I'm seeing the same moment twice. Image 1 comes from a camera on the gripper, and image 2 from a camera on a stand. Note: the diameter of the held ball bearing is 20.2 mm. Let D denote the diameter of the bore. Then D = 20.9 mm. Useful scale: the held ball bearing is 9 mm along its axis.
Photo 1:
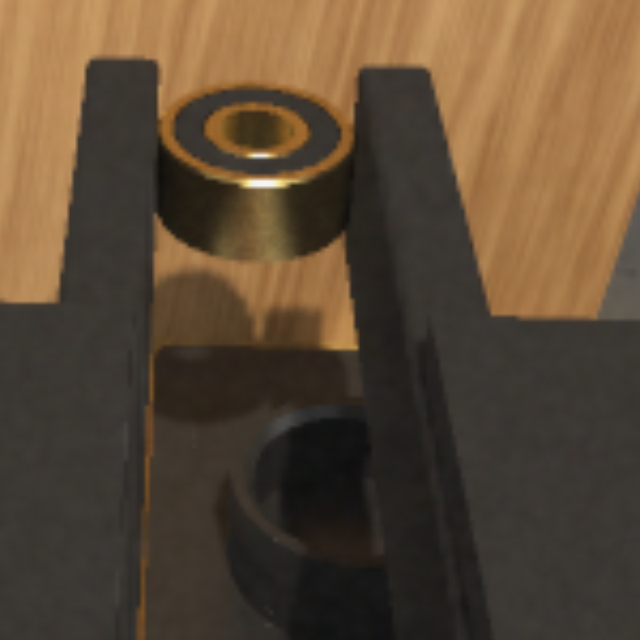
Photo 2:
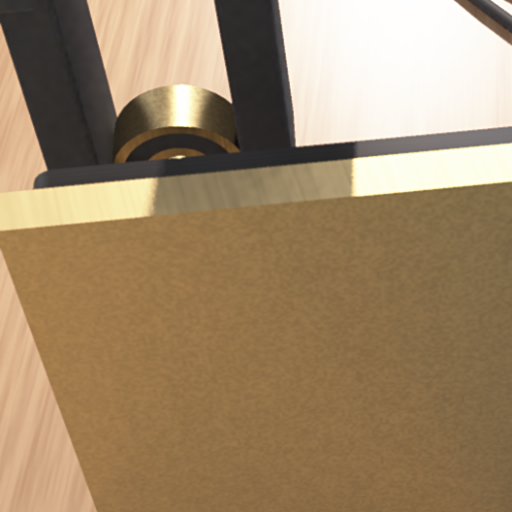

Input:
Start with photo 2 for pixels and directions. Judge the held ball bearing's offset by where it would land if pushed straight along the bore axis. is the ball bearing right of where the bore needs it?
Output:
no

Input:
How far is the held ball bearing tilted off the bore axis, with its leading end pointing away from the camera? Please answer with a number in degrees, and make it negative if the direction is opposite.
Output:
0

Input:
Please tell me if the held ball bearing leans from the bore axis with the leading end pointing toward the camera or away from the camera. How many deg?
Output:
0°

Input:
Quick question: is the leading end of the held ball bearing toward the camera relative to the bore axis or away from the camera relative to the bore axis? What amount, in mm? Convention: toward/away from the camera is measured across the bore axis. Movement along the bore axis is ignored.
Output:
9.7 mm away

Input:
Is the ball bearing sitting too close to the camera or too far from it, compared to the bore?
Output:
Too far

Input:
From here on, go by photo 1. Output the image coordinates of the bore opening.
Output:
[351, 475]

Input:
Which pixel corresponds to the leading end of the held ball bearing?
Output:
[252, 205]

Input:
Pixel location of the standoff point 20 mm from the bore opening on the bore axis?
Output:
[365, 324]

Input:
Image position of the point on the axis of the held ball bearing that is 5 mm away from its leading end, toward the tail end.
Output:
[254, 164]

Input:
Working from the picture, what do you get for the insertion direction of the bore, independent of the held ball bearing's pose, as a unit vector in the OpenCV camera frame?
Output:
[-0.02, 0.90, 0.44]

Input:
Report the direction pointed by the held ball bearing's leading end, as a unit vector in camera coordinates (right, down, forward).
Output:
[-0.02, 0.90, 0.44]

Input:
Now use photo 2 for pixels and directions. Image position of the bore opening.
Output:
[256, 272]

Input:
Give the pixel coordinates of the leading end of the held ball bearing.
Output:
[180, 174]

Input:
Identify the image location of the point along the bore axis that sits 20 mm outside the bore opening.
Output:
[252, 167]

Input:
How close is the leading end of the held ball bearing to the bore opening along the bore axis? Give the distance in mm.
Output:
28.5 mm

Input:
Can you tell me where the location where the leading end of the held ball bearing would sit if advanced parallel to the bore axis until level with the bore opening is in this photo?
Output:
[179, 319]

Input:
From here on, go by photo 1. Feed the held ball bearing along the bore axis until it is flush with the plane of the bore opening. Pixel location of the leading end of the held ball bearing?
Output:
[241, 420]
